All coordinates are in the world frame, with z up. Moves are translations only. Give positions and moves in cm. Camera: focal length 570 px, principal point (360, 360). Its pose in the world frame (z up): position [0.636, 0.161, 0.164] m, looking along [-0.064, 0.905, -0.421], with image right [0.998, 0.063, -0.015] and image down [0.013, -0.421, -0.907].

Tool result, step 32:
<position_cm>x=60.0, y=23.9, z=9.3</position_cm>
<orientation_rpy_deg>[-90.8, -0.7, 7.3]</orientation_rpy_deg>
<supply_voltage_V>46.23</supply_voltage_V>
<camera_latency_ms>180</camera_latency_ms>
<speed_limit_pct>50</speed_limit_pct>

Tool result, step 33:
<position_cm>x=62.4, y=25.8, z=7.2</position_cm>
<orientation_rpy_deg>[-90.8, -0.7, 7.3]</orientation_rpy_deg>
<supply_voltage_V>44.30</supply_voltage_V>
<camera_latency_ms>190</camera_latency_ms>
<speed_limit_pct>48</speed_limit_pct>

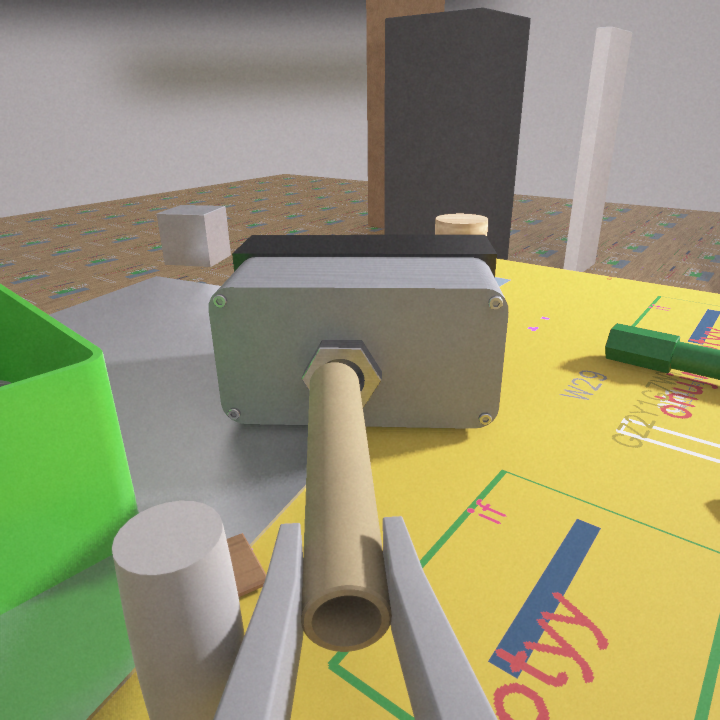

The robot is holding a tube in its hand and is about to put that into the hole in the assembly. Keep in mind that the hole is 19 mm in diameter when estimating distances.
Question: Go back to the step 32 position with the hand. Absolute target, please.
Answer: x=60.0, y=23.9, z=9.3

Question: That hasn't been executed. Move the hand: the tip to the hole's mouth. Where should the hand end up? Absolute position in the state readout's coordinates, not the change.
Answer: x=62.4, y=27.8, z=6.4
